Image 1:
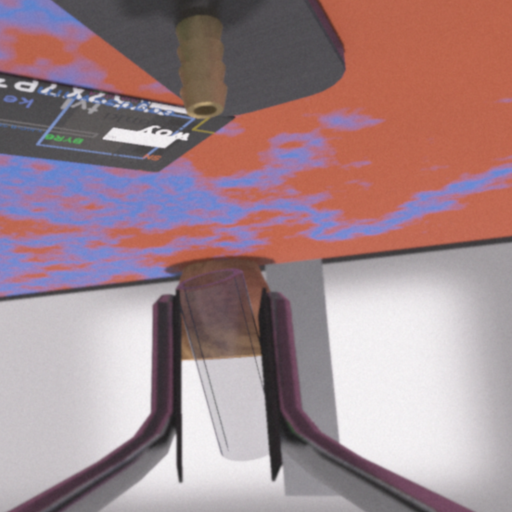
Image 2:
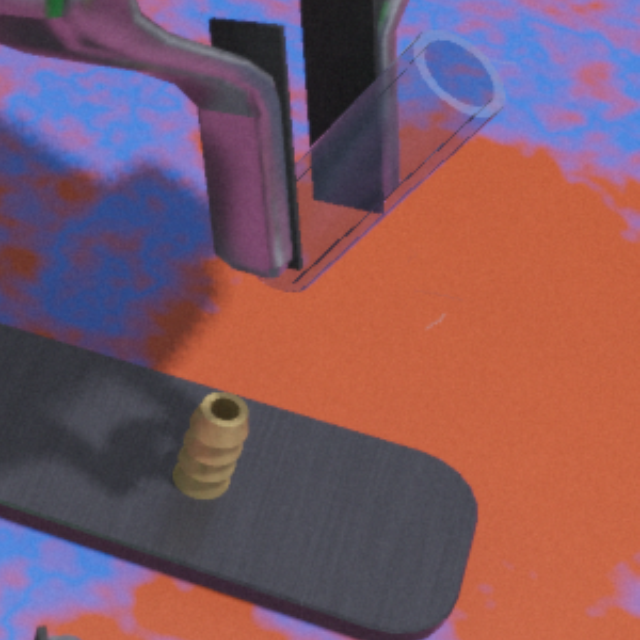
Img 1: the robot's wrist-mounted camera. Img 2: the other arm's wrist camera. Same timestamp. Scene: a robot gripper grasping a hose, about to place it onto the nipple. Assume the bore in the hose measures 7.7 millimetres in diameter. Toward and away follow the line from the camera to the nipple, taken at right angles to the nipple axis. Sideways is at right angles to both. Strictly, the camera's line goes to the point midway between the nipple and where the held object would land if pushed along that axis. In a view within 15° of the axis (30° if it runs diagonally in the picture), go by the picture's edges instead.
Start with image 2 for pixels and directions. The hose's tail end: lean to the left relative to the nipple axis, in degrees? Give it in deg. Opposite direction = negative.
-22
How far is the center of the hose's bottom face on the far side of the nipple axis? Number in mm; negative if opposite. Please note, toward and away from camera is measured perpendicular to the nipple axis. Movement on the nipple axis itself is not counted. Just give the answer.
-1.3
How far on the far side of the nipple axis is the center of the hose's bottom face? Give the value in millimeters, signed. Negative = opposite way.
-1.3
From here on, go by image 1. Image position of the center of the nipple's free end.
[205, 110]
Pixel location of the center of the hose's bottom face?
[208, 278]
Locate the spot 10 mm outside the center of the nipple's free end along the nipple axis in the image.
[209, 173]
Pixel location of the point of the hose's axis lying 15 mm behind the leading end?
[233, 372]
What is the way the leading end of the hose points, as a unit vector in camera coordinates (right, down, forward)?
[-0.26, -0.95, -0.19]
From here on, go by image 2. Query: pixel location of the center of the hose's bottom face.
[274, 254]
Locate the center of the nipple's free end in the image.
[224, 409]
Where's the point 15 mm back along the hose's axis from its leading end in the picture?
[369, 161]
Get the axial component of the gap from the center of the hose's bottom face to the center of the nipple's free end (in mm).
26.0
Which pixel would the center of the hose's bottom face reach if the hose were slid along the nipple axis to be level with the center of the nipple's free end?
[218, 415]
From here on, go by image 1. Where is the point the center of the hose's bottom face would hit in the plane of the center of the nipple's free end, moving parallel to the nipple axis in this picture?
[196, 111]
